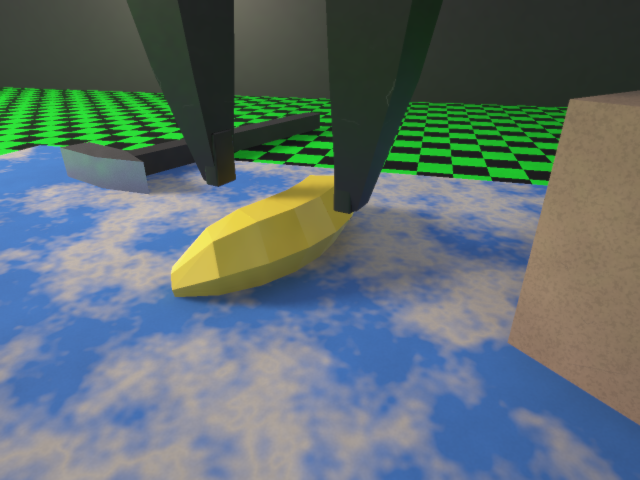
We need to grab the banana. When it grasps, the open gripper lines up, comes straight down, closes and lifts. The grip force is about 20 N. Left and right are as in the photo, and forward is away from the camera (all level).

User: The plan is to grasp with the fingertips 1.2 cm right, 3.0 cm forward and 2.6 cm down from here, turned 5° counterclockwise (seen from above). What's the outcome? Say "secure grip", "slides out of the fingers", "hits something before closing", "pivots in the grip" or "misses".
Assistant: secure grip
